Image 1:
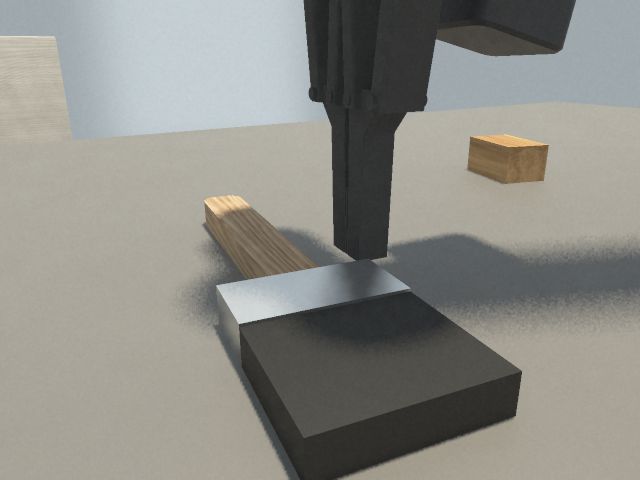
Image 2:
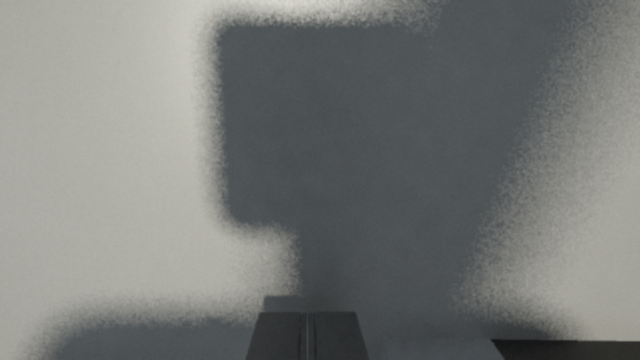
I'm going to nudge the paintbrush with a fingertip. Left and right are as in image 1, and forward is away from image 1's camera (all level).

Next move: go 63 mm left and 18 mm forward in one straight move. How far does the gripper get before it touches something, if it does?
About 22 mm
